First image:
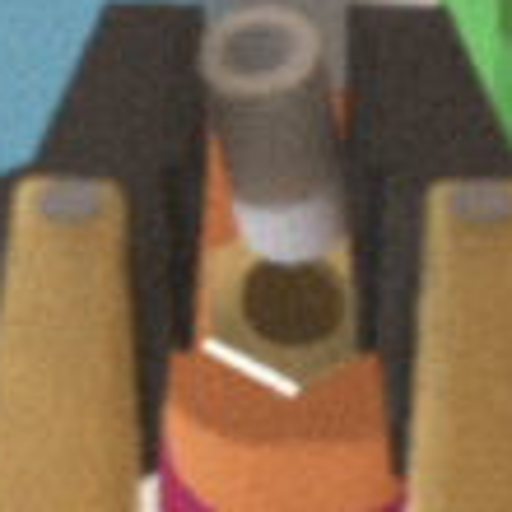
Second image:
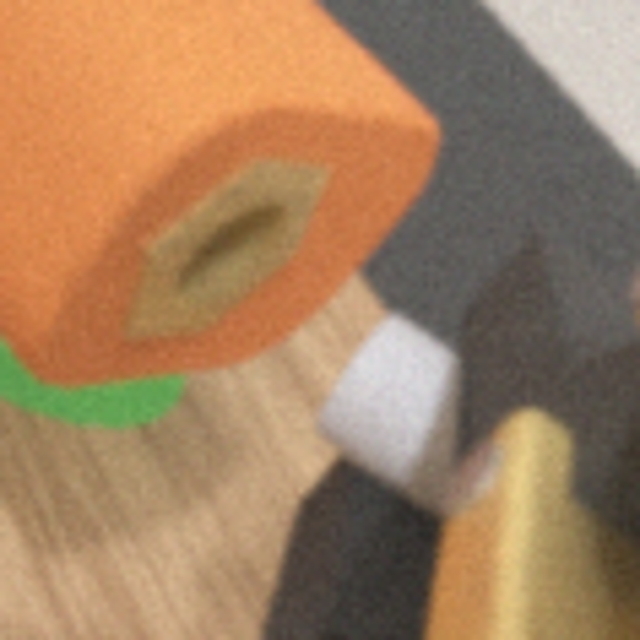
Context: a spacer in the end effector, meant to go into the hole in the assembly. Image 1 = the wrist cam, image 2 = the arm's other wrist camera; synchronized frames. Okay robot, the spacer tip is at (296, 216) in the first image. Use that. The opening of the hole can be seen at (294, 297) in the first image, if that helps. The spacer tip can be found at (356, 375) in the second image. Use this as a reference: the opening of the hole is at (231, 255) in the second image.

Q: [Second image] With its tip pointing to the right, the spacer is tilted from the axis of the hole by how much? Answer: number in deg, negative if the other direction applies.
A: -14
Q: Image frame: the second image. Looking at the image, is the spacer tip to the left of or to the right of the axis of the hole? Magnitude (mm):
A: right, 0.9 mm
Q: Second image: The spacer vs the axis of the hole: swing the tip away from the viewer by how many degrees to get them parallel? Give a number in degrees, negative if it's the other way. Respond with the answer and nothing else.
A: 8
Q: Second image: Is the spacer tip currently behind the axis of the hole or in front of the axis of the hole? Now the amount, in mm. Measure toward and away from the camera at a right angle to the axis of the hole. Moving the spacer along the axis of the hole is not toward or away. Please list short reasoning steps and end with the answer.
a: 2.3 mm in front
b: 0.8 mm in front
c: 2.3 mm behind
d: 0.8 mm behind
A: The second image: tip at (356, 375), hole at (231, 255)
The first image: tip at (296, 216), hole at (294, 297)
Let g be the gap along the axis, d the offset away from the second image's camera, and s the offset to the right in the second image
s ≈ 0.9 mm
In the second image it looks 12.9 mm out along the axis: 0.92 g + 0.39 d = 12.9
In the first image it looks 7.6 mm out along the axis: 0.41 g + 0.85 d + 0.34 s = 7.6
Solving: g = 13.1 mm, d = 2.3 mm
Final answer: c
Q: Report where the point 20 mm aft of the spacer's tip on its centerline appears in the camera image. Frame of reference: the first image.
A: (260, 63)
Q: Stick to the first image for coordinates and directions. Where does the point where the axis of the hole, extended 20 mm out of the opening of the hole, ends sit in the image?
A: (297, 205)
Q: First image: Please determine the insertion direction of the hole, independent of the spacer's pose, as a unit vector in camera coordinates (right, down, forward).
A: [0.01, 0.65, 0.76]
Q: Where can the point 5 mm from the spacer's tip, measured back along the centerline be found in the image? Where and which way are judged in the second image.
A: (411, 412)
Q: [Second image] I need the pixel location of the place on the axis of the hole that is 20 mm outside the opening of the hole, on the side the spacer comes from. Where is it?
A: (402, 445)
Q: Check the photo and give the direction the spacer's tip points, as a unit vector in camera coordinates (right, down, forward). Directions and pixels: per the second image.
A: [-0.83, -0.54, 0.13]
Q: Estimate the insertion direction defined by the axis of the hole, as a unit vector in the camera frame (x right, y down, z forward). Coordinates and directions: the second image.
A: [-0.67, -0.68, 0.30]
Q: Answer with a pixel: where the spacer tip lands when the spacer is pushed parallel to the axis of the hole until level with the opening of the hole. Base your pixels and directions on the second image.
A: (247, 256)
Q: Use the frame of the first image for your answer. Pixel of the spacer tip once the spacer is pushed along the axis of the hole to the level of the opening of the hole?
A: (294, 275)
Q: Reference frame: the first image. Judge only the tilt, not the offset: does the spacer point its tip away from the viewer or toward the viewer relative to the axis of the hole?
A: toward
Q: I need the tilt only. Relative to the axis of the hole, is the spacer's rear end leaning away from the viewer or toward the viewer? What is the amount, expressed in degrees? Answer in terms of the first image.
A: away, 12°
